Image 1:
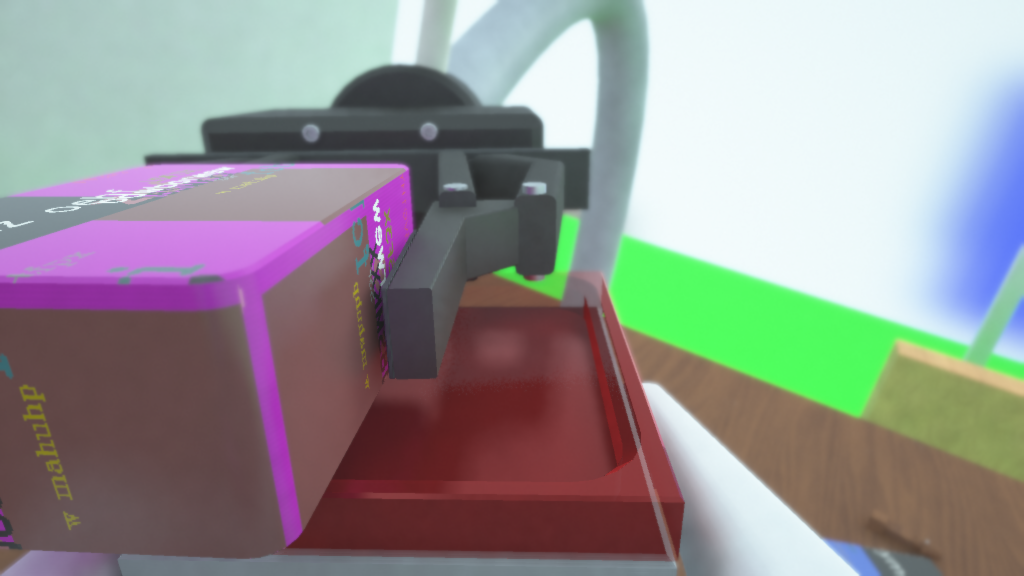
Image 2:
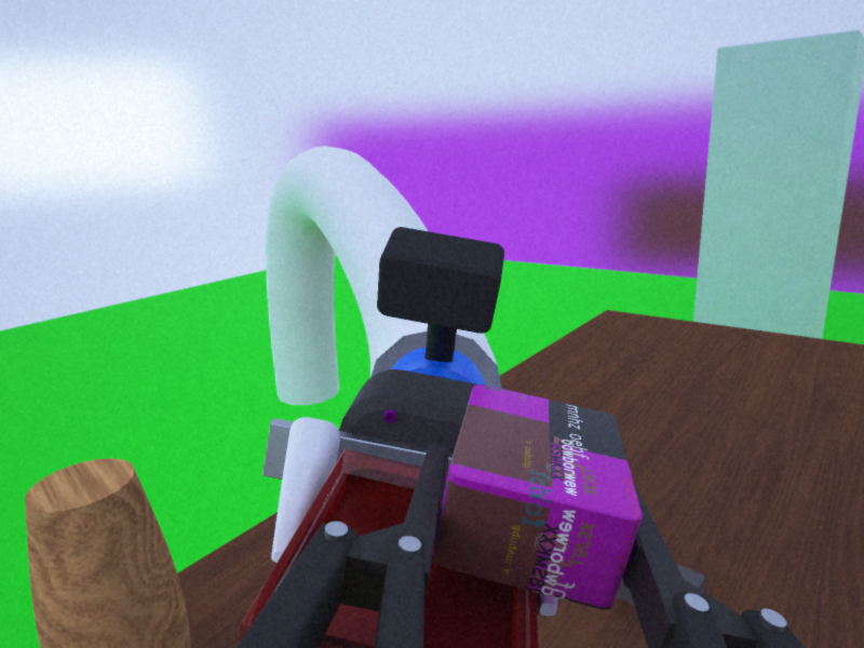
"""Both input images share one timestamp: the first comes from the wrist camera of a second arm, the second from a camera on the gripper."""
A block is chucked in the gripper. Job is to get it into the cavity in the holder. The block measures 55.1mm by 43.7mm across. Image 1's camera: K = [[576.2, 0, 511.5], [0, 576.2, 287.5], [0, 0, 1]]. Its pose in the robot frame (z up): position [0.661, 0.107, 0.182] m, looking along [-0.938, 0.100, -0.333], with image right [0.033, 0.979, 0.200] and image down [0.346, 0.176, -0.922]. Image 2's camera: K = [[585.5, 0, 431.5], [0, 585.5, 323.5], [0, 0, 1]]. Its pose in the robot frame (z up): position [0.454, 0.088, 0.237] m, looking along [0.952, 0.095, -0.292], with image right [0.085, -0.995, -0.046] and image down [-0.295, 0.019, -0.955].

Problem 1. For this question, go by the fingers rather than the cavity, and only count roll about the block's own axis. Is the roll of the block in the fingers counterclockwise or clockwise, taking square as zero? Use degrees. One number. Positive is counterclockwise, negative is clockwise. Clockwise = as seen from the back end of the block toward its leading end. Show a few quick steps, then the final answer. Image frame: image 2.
Across its leading end, its midline runs from (446, 499) to (603, 539)
Square in the fingers, that would run from (446, 503) to (602, 534)
So it's rolled about 5° clockwise
Final answer: -5
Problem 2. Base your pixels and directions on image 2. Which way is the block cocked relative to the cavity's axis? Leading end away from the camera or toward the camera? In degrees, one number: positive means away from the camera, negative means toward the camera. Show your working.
If it were straight, the block would be seen about 56° from end-on
It's seen about 56° from end-on
Its back end leans 56 - 56 = 0°
Final answer: 0
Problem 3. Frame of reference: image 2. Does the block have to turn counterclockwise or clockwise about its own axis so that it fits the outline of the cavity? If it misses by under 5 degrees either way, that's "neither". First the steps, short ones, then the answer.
Across its leading end, its midline runs from (446, 499) to (603, 539)
Matched to the cavity, that would run from (446, 500) to (602, 537)
So it's rolled about 2° clockwise
Final answer: neither
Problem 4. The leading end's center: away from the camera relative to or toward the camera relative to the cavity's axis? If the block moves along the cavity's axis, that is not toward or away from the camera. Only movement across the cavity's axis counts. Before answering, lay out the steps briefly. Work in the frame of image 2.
Image 2: leading end at (523, 519), cavity at (418, 543)
Image 1: leading end at (214, 389), cavity at (438, 342)
Let g be the gap along the axis, d the offset away from image 2's camera, and s the offset to the right in image 2
s ≈ 25.5 mm
In image 2 it looks 11.8 mm out along the axis: 0.79 g + 0.62 d - 0.06 s = 11.8
In image 1 it looks -4.1 mm out along the axis: 0.9 g - 0.42 d + 0.1 s = -4.1
Solving: g = 1.7 mm, d = 19.4 mm
Final answer: away
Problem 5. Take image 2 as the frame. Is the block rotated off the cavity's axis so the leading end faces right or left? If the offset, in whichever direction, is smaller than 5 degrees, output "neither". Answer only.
neither
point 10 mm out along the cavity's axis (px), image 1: (435, 283)
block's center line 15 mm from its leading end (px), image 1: (191, 281)
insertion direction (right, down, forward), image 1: [0.01, 0.94, 0.35]
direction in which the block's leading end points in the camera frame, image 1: [0.01, 0.94, 0.35]
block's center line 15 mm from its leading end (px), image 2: (535, 472)
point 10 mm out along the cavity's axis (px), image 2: (424, 510)
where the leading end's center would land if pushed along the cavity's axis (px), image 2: (522, 524)
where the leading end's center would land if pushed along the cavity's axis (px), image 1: (217, 401)
